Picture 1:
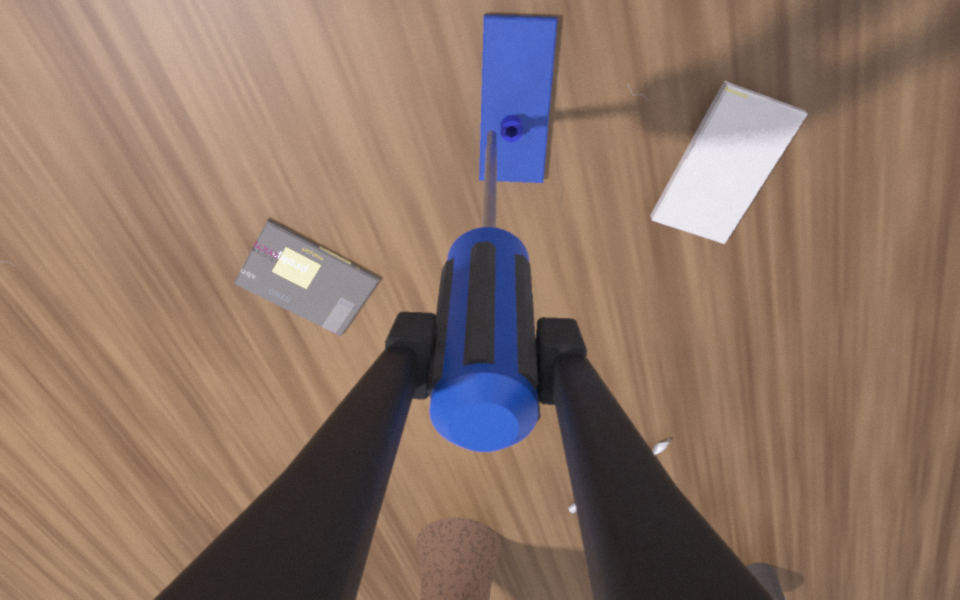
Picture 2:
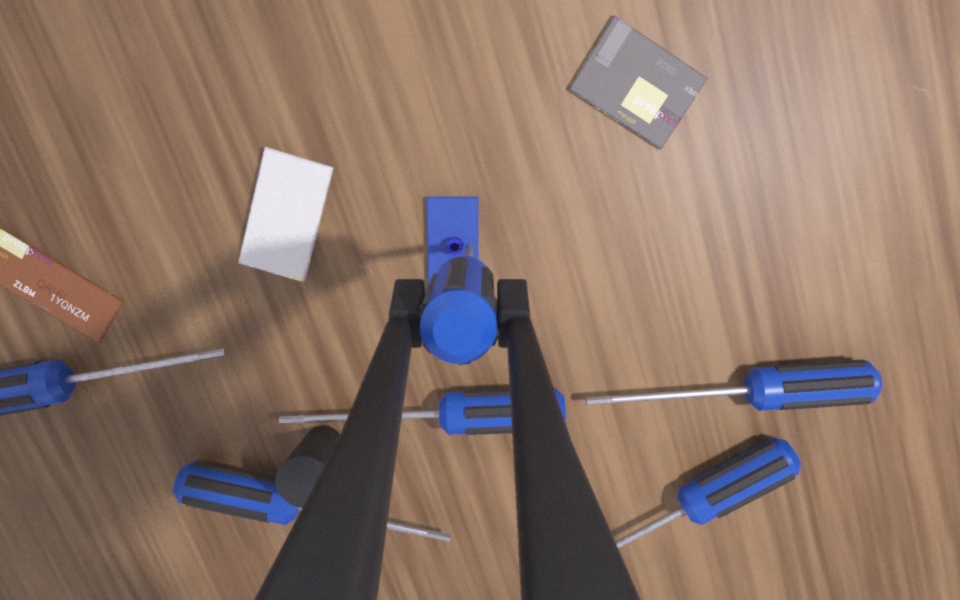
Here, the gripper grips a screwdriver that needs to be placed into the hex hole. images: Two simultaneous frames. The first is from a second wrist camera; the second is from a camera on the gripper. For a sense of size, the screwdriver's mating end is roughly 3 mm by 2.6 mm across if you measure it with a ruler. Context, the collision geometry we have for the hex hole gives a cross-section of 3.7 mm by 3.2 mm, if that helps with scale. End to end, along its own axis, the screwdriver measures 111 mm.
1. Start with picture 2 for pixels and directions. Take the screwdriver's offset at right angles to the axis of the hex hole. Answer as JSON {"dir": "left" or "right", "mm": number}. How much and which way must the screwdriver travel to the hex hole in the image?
{"dir": "left", "mm": 5}
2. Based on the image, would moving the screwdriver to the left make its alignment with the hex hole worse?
No
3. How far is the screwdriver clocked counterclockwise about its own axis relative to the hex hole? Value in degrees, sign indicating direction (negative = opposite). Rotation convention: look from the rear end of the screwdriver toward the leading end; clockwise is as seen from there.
0
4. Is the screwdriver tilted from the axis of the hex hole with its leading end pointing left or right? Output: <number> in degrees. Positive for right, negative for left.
0
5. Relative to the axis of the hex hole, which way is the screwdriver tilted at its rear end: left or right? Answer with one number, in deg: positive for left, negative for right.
0
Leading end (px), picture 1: (491, 134)
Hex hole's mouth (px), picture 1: (511, 131)
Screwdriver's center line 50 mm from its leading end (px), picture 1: (489, 224)
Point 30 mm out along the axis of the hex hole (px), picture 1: (512, 179)
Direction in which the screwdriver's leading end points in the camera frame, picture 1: [0.03, -0.58, 0.81]
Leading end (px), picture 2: (469, 246)
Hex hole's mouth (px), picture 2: (454, 247)
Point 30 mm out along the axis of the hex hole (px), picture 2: (451, 261)
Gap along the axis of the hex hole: 2 mm
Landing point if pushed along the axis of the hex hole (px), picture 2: (469, 245)
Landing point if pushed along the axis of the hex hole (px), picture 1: (492, 132)
